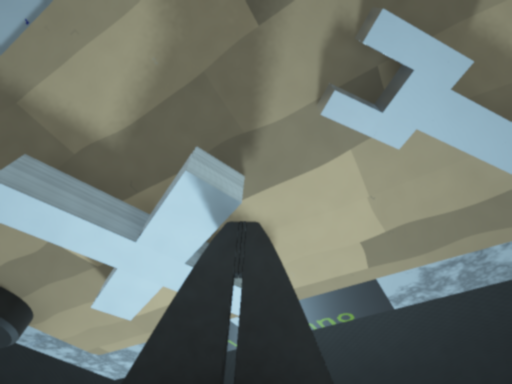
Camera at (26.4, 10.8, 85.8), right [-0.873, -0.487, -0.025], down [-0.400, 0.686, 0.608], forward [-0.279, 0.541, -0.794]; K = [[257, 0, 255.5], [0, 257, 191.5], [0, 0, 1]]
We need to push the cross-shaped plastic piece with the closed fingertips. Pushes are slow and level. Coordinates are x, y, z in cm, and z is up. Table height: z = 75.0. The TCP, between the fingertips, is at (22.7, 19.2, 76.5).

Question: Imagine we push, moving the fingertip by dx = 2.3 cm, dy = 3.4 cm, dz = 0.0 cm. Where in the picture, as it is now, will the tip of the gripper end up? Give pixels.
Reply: (178, 246)

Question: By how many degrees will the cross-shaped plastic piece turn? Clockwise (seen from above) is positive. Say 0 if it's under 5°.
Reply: -11

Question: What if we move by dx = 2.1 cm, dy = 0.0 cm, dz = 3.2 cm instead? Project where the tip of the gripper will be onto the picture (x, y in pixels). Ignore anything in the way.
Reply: (189, 262)

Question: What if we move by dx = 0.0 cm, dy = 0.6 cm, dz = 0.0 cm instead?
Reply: (238, 230)

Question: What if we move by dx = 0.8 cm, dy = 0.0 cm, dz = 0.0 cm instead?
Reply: (228, 217)

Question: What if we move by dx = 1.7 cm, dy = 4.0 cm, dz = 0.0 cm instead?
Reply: (184, 256)

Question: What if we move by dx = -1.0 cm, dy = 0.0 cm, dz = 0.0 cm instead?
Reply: (261, 231)
